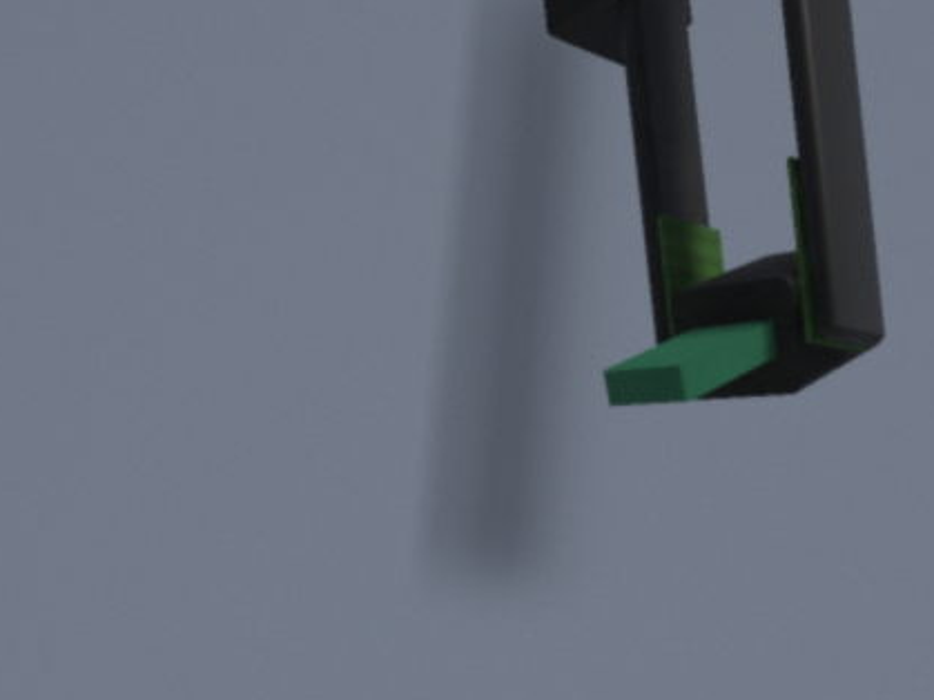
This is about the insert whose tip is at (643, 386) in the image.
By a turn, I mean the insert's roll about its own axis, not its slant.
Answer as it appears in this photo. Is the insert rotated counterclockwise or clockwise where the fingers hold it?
Clockwise

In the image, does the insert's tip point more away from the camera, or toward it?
Toward

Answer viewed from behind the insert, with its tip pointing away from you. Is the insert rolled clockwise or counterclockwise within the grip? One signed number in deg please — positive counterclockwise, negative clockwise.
9.9

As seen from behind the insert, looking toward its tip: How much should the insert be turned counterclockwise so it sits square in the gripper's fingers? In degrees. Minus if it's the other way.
-9.9
